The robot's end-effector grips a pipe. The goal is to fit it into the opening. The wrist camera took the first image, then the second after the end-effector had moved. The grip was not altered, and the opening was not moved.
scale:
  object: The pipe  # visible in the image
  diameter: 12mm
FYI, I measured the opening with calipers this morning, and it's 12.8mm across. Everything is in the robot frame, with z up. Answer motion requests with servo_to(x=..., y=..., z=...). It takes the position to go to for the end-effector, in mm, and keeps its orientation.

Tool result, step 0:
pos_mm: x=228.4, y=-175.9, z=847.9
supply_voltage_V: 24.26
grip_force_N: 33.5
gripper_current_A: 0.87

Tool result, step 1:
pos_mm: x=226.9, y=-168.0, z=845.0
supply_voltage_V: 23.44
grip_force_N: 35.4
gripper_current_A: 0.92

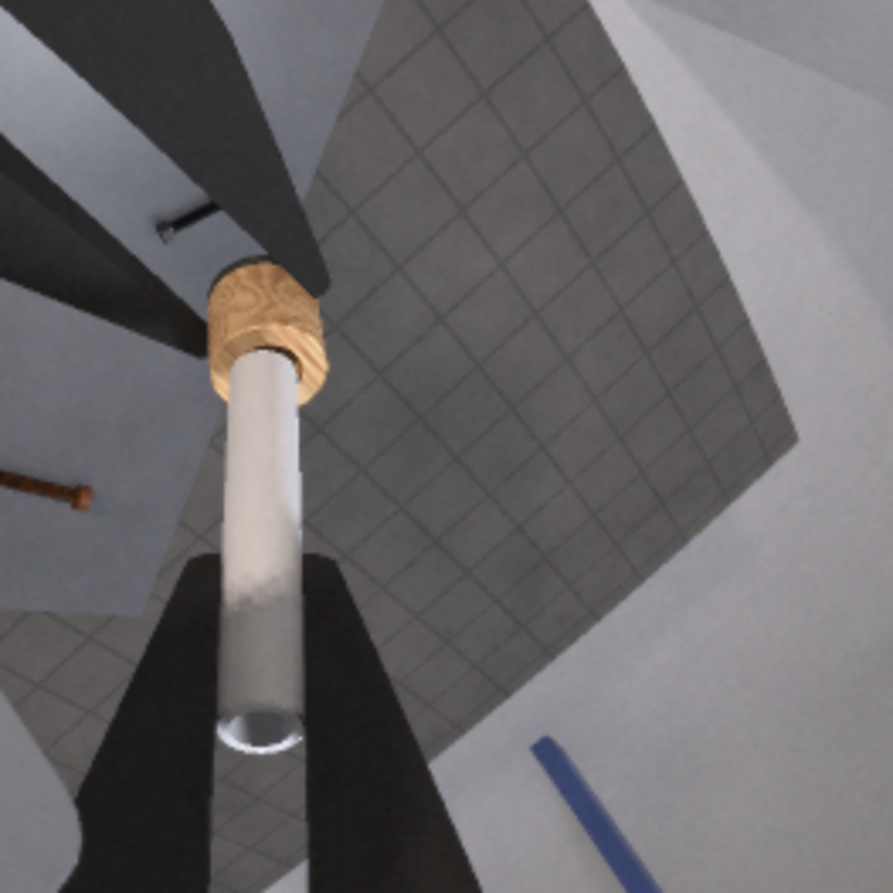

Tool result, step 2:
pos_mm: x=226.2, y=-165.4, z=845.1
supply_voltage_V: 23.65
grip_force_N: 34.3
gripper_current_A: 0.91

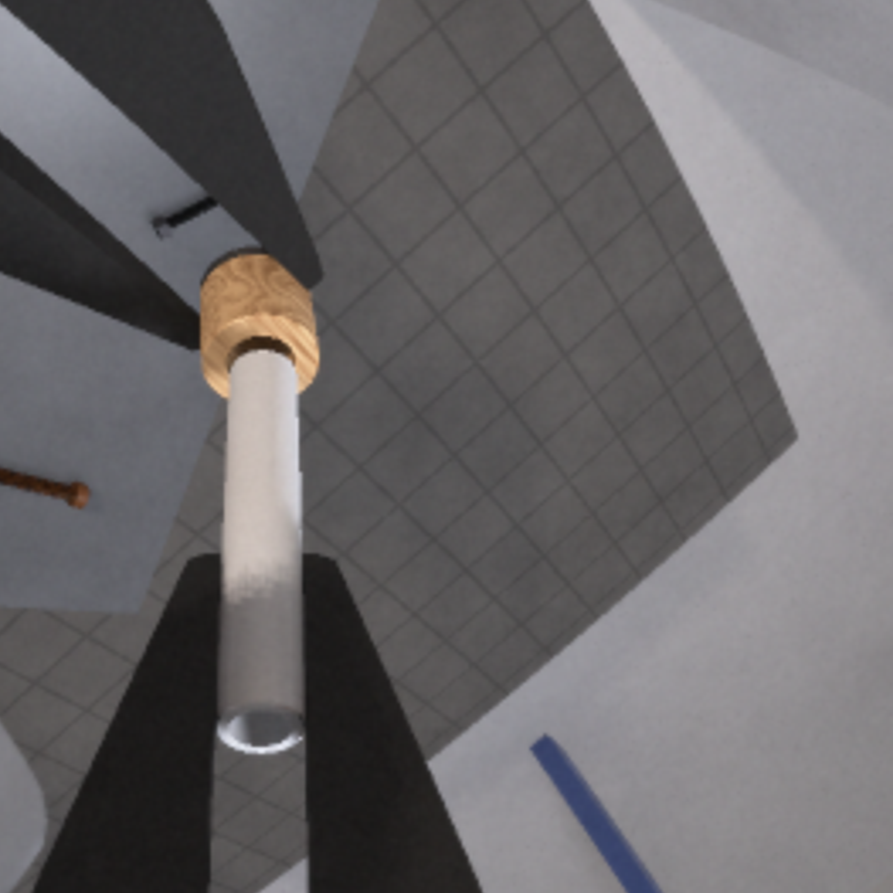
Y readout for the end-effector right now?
-165.4
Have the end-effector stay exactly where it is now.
servo_to(x=226.2, y=-165.4, z=845.1)
